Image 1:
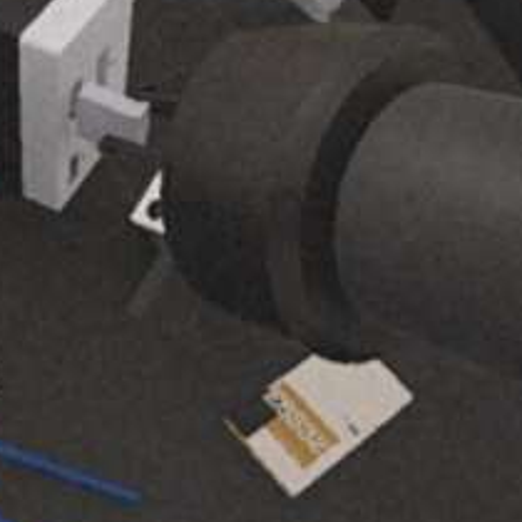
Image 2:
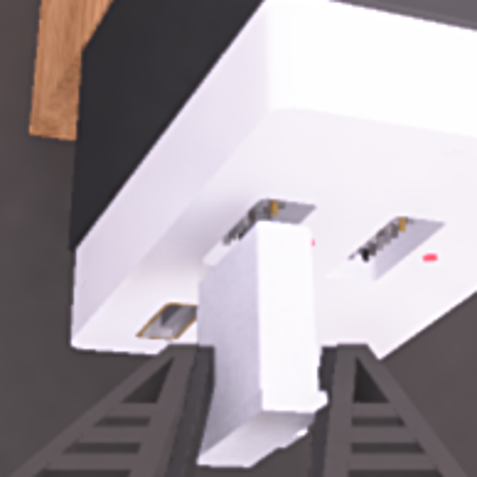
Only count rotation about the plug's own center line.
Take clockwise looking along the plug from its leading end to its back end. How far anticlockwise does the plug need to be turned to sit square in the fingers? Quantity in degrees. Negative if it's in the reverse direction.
-28
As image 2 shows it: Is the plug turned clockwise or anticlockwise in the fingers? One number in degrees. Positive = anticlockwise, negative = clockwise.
-28
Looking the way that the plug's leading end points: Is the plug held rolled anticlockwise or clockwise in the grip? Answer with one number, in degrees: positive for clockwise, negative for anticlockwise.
28
